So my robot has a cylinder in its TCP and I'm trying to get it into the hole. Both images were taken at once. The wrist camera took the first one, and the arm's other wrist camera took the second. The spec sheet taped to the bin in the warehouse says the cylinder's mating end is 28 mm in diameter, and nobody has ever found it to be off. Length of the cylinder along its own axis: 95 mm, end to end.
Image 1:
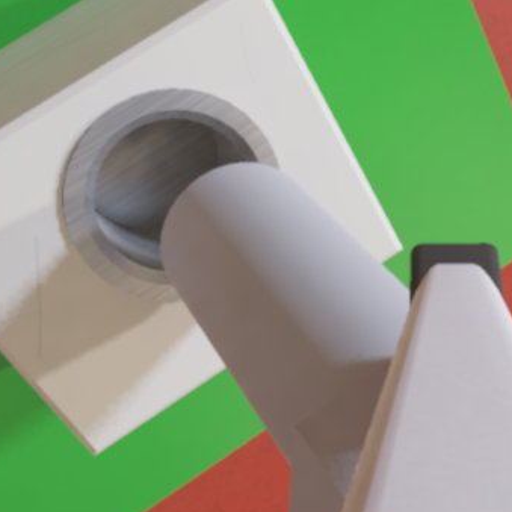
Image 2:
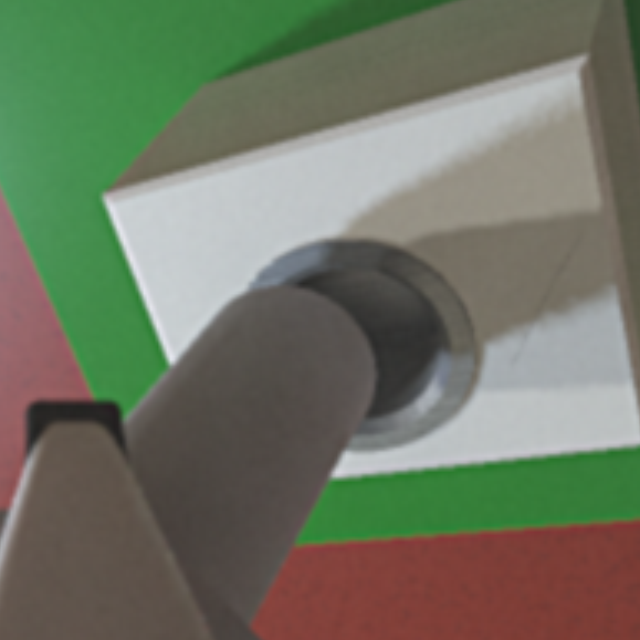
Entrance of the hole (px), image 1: [177, 200]
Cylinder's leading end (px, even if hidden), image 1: [238, 237]
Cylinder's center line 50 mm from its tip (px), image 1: [356, 380]
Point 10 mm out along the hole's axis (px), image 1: [190, 218]
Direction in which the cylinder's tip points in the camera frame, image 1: [-0.46, -0.49, 0.74]
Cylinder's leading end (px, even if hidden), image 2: [287, 366]
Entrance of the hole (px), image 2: [347, 353]
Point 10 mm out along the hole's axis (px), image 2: [333, 384]
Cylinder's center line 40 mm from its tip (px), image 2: [196, 498]
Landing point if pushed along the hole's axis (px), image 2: [308, 325]
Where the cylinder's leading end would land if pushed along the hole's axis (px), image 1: [218, 213]
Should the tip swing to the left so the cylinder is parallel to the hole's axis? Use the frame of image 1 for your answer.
No
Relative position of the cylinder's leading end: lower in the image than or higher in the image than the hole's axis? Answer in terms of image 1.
Lower
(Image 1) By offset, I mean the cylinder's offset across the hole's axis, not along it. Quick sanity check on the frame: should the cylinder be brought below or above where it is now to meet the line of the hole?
Above
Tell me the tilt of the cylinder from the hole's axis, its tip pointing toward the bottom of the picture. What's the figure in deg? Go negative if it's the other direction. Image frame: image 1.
-4.3
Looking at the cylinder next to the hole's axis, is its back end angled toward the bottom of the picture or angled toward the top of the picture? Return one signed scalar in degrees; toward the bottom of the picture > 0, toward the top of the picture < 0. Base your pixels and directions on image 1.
4.3
